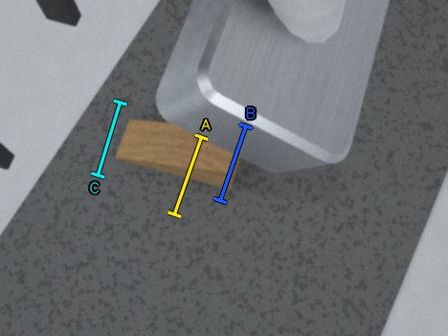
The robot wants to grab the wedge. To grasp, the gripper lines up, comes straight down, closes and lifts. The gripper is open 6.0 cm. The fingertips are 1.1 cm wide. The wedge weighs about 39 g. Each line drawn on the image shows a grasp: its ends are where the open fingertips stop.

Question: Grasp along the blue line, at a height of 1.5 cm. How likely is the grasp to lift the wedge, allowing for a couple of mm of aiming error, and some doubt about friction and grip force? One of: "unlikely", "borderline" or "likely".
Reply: likely
